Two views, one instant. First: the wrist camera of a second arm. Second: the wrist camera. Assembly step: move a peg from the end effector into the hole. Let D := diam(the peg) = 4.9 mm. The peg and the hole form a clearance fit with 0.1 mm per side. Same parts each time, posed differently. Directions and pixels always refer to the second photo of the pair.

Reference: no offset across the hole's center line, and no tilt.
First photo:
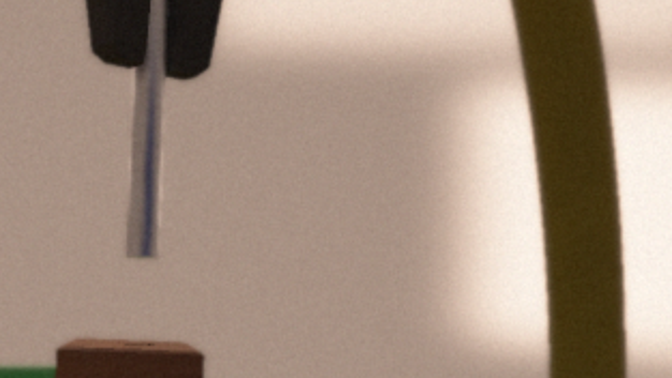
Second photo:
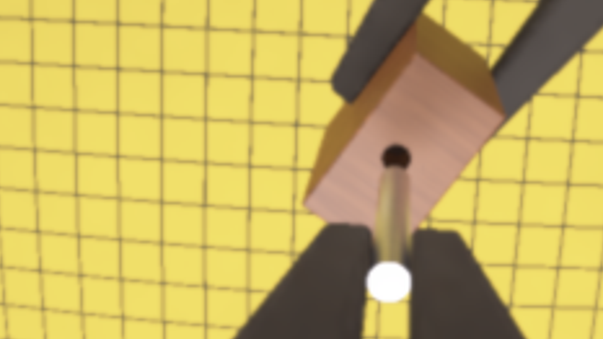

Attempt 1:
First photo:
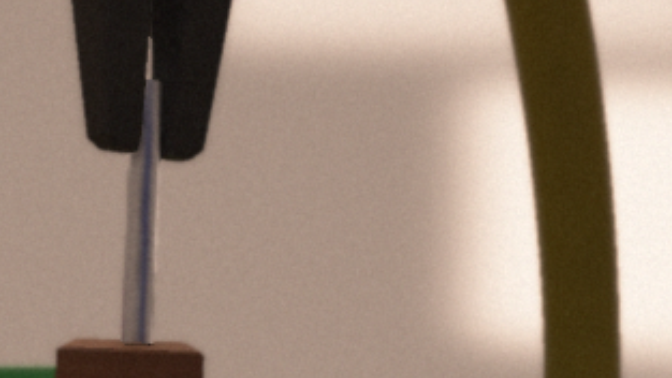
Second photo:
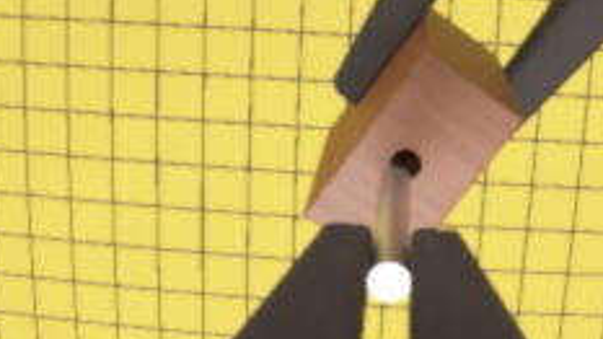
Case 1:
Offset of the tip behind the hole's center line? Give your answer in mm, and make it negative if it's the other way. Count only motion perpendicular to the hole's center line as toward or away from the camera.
2.8
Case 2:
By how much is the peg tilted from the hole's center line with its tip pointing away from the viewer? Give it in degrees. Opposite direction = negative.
0
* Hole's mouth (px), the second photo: [405, 164]
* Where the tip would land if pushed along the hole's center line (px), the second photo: [394, 181]
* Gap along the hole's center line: 0.1 mm

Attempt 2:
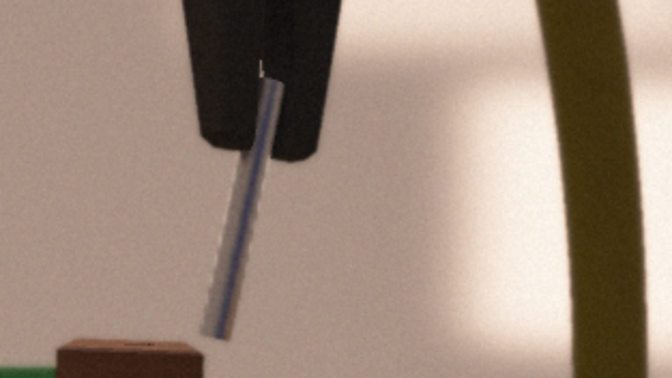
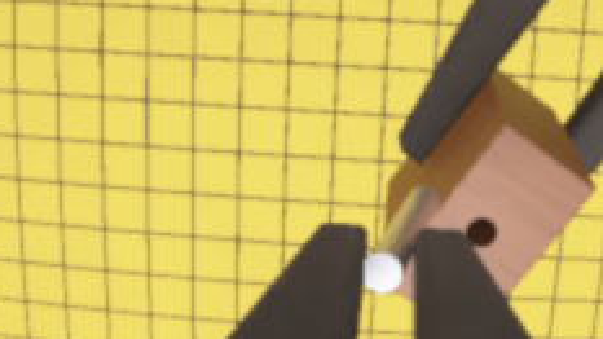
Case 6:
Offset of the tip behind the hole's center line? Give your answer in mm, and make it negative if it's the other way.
-6.7
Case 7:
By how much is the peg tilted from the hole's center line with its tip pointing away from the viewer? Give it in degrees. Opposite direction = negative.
7
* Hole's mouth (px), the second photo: [481, 232]
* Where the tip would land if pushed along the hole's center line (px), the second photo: [423, 198]
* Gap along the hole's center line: 1.3 mm

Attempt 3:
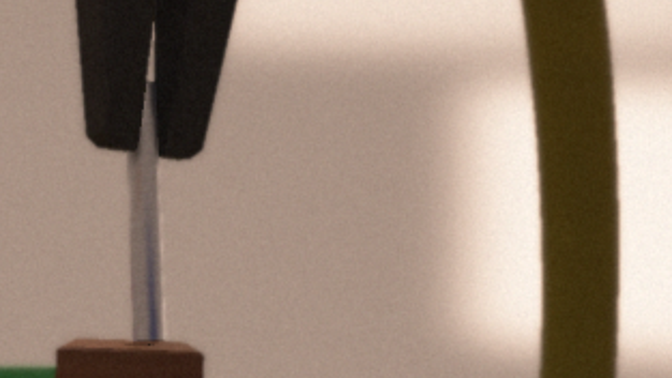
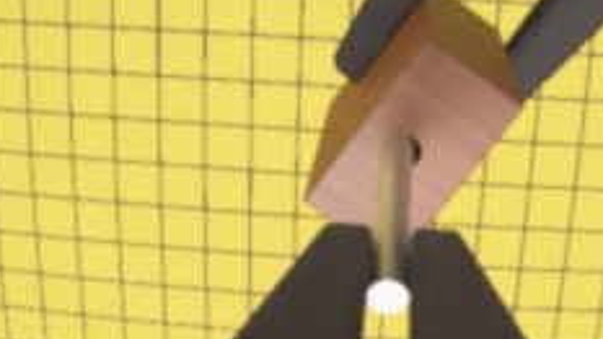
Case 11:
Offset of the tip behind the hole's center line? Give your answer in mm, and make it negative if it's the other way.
-0.7
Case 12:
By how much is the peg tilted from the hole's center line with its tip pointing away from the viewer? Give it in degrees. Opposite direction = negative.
-8
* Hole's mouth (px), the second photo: [405, 152]
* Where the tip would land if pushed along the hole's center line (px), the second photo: [397, 147]
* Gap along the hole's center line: 0.5 mm

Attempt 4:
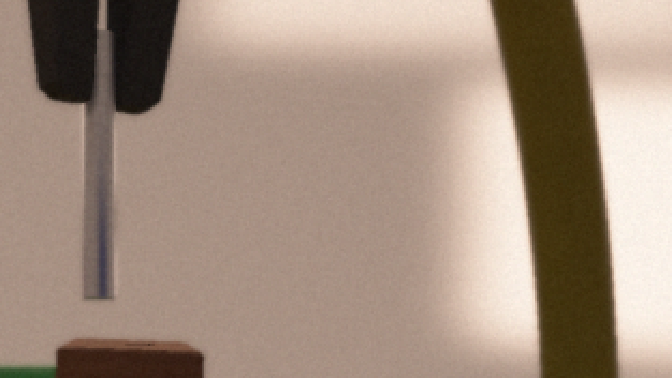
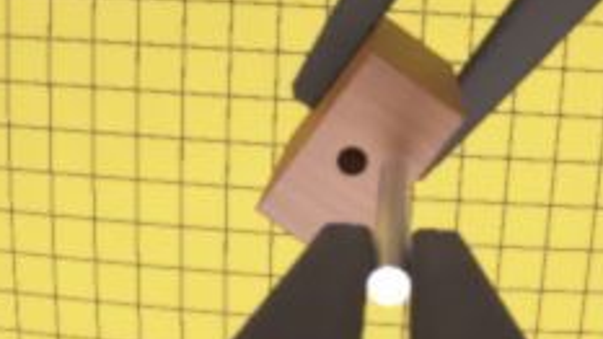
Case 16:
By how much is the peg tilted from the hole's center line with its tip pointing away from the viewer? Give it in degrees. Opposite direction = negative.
-5
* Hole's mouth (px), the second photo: [352, 161]
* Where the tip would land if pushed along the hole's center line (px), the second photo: [395, 162]
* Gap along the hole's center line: 6.3 mm
